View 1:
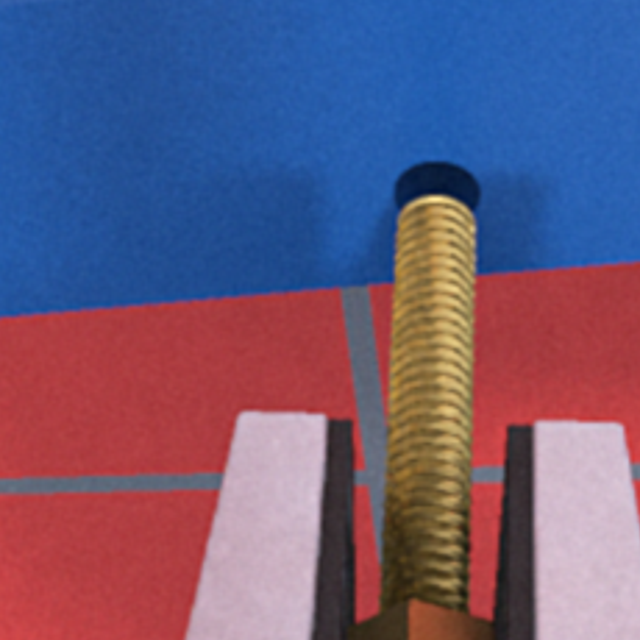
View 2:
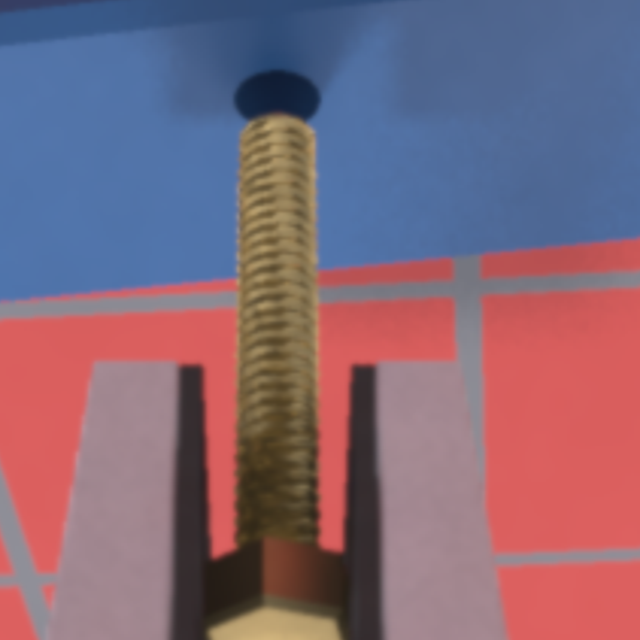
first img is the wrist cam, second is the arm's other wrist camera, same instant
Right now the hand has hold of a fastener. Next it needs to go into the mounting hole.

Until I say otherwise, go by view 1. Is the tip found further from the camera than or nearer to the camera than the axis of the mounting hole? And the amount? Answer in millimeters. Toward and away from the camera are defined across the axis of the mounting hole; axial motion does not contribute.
nearer, 0.3 mm

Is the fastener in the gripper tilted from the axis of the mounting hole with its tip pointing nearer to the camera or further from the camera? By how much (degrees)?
0°
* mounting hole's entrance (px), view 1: (436, 193)
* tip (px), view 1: (436, 221)
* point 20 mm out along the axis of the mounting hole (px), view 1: (430, 432)
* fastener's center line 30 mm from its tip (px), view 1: (424, 615)
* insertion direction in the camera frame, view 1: [0.03, -0.76, 0.65]
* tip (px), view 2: (277, 137)
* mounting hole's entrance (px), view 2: (277, 100)
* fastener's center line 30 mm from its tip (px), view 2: (277, 544)
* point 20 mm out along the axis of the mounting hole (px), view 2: (276, 353)
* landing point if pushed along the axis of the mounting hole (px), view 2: (277, 103)
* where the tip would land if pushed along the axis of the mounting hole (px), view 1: (437, 190)
